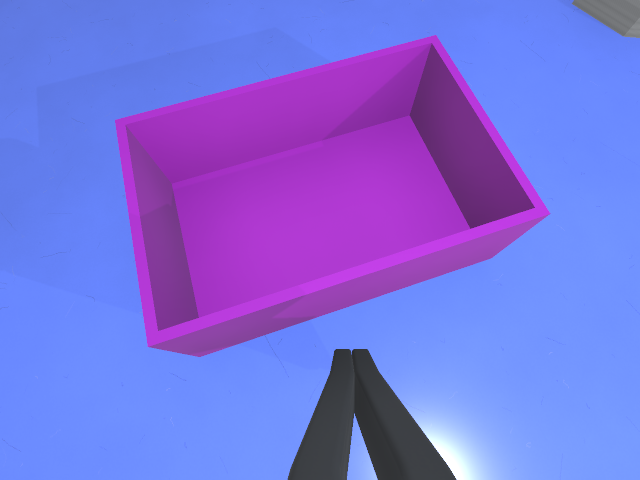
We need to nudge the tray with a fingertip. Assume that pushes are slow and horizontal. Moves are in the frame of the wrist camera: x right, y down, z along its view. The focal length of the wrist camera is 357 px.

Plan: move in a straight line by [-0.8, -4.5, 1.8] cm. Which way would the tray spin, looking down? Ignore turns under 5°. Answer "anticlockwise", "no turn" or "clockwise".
no turn

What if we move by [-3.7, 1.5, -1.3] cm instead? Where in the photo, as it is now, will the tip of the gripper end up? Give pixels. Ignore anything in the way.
[258, 422]

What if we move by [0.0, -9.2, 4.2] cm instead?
[344, 169]
